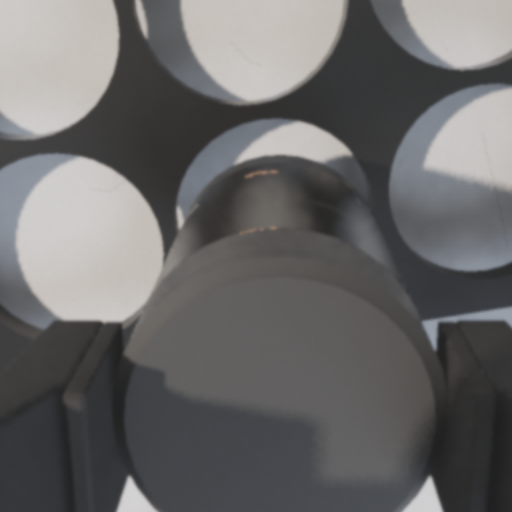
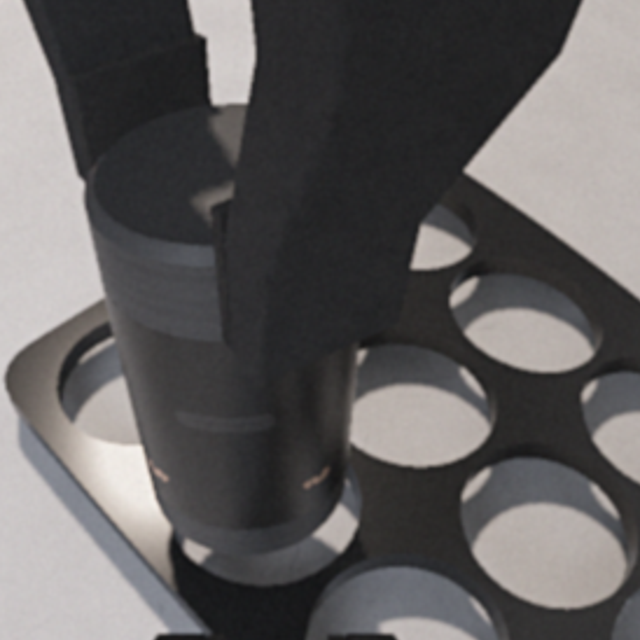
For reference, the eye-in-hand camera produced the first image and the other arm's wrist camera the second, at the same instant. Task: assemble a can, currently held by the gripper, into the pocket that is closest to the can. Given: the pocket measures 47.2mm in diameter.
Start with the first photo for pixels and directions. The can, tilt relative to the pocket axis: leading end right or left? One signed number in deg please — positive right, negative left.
3.1
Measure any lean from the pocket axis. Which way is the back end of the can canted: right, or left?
It's canted left.
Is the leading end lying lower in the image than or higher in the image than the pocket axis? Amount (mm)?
Lower, 4.0 mm
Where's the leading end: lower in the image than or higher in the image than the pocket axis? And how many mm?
Lower, 4.0 mm
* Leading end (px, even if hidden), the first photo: (279, 251)
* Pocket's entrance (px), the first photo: (275, 219)
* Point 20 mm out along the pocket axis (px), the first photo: (280, 241)
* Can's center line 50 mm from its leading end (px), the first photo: (279, 332)
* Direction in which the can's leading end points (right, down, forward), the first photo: [0.00, -0.30, 0.95]
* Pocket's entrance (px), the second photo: (263, 496)
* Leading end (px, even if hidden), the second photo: (249, 475)
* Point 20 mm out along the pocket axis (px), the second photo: (263, 450)
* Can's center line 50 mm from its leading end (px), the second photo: (236, 316)
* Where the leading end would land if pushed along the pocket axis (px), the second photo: (250, 505)
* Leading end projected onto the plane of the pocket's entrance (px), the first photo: (276, 235)
